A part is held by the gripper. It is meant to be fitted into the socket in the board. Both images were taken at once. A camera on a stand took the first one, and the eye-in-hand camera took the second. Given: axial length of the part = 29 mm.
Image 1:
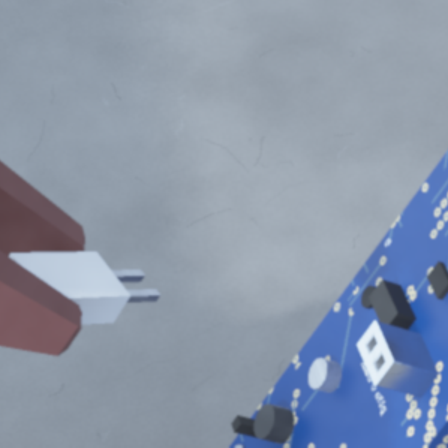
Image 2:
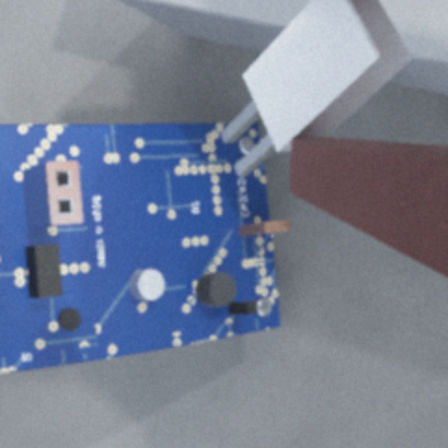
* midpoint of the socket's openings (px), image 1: (375, 352)
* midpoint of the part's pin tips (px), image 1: (148, 285)
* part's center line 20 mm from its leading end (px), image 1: (61, 288)
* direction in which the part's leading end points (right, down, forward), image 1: [0.58, 0.09, 0.81]
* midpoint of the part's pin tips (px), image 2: (233, 154)
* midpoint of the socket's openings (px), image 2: (64, 192)
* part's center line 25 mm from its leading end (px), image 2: (350, 40)
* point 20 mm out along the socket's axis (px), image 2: (120, 178)
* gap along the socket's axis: 49.9 mm
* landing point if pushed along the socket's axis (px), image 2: (64, 195)
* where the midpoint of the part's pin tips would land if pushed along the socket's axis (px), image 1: (374, 350)

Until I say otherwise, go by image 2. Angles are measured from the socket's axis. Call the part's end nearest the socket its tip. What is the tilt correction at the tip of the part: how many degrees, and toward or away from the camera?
4.7° away from the camera

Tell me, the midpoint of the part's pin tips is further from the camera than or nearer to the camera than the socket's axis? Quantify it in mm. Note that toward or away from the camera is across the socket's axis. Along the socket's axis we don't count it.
nearer, 0.2 mm

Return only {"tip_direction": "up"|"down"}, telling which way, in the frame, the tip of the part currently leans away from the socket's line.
{"tip_direction": "down"}

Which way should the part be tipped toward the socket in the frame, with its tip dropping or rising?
rising
